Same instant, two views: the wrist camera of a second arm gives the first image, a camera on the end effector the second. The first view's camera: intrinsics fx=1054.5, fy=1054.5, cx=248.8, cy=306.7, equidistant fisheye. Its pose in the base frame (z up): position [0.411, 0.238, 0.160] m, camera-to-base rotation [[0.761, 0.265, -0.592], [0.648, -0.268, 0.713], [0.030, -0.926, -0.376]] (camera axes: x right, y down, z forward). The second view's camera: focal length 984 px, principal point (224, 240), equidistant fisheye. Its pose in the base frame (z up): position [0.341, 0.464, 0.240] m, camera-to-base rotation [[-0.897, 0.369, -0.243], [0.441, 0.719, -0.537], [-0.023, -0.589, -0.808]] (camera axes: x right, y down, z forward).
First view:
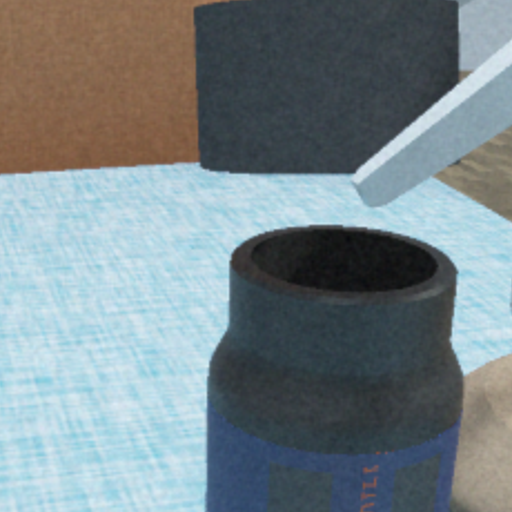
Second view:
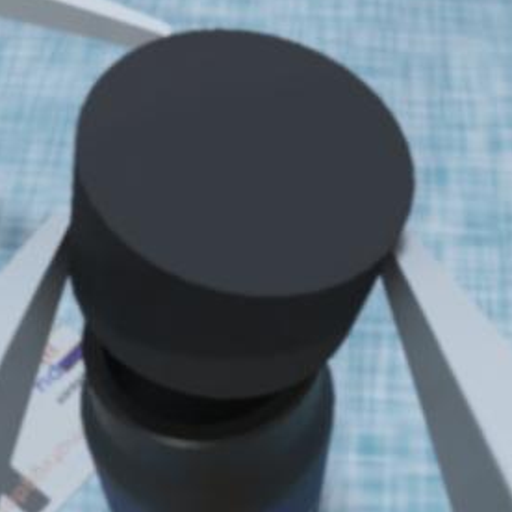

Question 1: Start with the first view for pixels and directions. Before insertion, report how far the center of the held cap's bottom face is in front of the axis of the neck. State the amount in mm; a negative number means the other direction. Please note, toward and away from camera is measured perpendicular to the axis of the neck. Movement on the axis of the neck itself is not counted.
-1.5
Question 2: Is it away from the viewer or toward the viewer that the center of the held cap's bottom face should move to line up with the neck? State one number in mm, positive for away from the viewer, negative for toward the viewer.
-1.5
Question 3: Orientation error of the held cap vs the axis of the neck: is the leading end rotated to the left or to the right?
right
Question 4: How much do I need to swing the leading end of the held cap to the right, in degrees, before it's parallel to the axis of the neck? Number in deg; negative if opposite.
-4
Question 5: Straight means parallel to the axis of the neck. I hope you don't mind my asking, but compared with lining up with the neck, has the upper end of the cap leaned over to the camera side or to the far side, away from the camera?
Far side
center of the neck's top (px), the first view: (344, 258)
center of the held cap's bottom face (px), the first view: (330, 163)
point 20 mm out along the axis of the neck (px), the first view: (351, 149)
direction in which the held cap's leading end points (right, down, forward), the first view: [0.03, 0.98, 0.21]
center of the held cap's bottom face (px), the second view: (216, 264)
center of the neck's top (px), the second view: (201, 334)
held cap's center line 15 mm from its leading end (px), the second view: (233, 206)
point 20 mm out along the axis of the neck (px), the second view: (196, 266)
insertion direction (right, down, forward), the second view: [0.02, 0.59, 0.81]
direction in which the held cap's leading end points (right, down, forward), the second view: [-0.16, 0.57, 0.80]
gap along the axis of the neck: 17.0 mm
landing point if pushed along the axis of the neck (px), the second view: (219, 321)
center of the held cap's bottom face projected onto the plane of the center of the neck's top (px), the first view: (325, 254)
